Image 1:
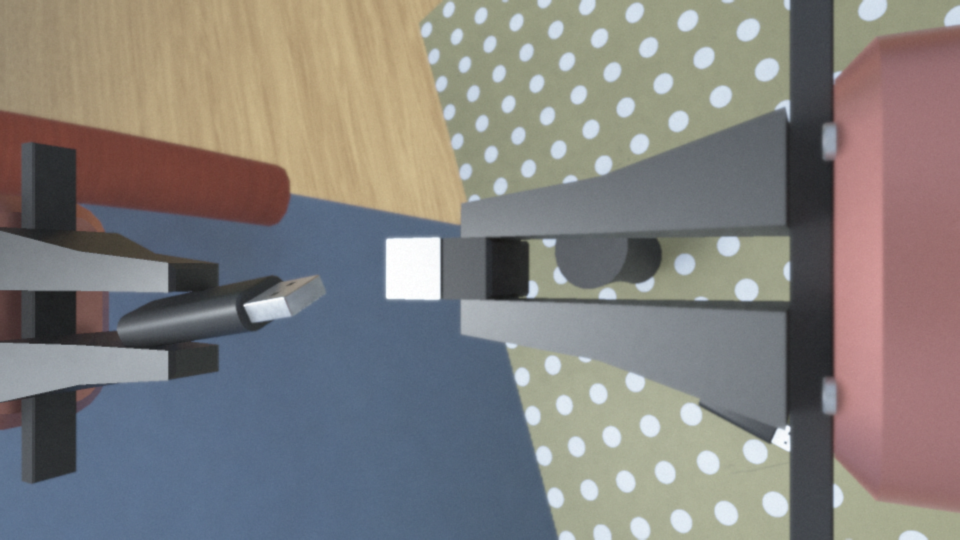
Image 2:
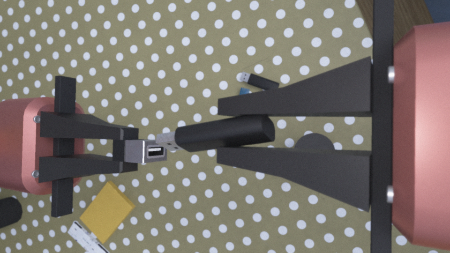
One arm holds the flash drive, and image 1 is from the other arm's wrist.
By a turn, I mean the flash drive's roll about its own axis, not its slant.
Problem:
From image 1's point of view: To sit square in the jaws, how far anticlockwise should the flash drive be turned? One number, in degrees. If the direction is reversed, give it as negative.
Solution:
-22.4

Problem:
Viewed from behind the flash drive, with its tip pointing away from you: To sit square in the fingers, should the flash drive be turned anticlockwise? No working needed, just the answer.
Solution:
yes

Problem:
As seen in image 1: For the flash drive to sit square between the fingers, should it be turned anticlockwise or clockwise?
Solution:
clockwise

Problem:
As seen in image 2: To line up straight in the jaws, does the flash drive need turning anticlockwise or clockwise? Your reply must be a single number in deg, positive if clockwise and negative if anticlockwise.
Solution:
-22.4
